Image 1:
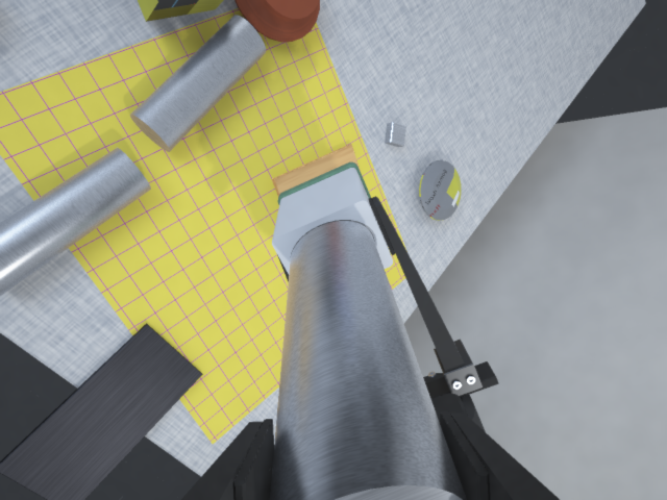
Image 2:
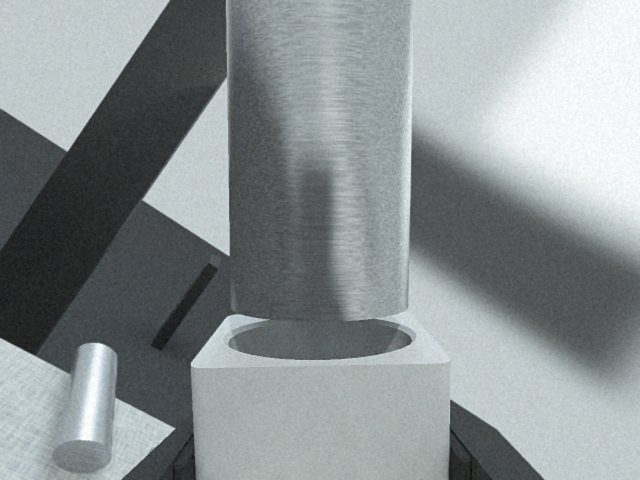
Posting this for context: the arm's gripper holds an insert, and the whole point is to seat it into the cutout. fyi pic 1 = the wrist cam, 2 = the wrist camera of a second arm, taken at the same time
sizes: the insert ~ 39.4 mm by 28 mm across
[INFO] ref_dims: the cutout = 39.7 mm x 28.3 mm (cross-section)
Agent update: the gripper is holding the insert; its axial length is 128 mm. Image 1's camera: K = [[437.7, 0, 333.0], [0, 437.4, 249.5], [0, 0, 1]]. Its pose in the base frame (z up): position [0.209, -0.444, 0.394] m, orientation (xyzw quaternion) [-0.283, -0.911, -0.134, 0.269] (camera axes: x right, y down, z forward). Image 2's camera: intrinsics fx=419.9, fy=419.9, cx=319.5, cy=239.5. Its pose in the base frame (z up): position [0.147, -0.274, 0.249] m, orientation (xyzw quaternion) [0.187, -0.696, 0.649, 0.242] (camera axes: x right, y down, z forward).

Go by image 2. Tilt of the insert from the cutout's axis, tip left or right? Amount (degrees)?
1 deg left
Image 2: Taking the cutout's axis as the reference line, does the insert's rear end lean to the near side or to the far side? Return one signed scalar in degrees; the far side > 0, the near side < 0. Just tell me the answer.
+1
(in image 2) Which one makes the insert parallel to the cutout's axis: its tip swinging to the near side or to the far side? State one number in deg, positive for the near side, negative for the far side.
-1
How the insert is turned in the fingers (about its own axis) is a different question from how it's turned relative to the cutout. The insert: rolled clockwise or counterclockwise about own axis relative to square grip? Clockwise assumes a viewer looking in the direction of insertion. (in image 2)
Counterclockwise
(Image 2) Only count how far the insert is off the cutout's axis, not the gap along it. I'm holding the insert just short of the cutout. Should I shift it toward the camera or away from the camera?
I should shift it toward the camera.
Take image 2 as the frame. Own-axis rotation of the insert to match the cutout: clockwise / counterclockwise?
Clockwise
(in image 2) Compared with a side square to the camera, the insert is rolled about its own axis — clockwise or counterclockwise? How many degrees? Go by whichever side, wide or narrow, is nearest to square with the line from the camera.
4 deg counterclockwise
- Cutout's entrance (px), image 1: (333, 252)
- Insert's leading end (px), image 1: (331, 253)
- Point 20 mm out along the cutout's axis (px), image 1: (335, 273)
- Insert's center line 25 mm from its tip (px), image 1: (334, 279)
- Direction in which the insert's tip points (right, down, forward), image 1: [-0.05, -0.40, 0.91]
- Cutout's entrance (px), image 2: (319, 334)
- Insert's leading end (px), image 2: (319, 305)
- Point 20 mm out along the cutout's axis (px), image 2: (318, 243)
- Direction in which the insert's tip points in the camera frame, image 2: [0.00, 1.00, 0.07]
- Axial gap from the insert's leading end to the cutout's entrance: 6 mm
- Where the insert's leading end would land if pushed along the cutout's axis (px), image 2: (320, 330)
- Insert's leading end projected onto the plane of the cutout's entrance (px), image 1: (331, 247)
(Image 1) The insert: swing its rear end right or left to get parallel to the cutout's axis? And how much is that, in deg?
1 deg left
